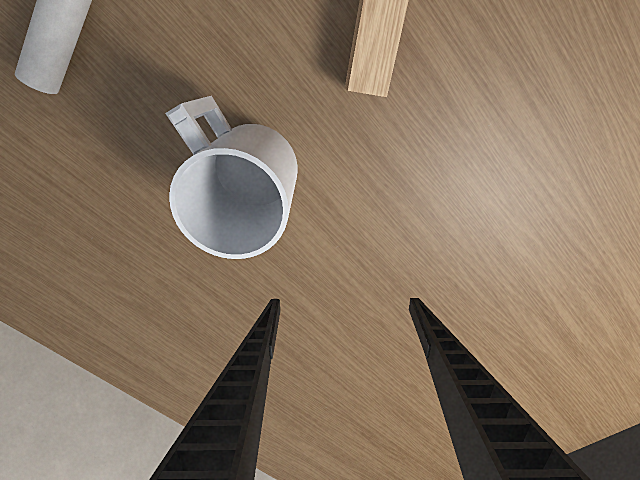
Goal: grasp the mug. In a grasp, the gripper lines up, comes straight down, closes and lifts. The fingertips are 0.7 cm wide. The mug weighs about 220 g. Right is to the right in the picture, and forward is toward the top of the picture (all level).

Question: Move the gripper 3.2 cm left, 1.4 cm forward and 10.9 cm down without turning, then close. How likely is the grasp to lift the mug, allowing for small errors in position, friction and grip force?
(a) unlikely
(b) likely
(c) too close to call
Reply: b

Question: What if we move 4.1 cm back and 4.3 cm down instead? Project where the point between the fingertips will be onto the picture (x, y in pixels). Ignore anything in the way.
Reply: (337, 314)
